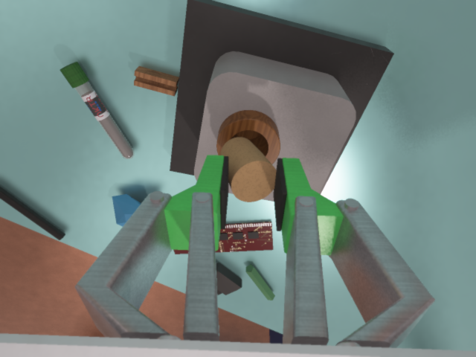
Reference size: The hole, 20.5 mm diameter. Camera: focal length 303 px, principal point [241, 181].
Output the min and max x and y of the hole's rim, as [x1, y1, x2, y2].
[228, 130, 268, 164]

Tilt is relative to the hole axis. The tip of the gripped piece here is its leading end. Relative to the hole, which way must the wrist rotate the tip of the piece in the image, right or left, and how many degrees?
Right, 18 degrees

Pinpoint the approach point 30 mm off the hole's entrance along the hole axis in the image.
[248, 185]

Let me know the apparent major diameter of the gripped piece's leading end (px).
35 px

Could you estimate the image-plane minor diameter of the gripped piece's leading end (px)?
29 px

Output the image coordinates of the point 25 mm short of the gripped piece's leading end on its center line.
[253, 180]

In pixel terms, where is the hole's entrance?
[248, 148]

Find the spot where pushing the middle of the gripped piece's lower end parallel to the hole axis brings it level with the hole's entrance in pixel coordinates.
[237, 148]

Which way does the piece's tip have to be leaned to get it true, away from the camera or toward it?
Toward

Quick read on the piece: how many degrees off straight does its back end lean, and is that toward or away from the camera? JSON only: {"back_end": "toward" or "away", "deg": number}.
{"back_end": "toward", "deg": 5}

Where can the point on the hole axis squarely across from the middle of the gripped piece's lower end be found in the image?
[248, 153]

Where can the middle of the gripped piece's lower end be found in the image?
[237, 153]

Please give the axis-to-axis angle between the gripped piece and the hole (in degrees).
18°
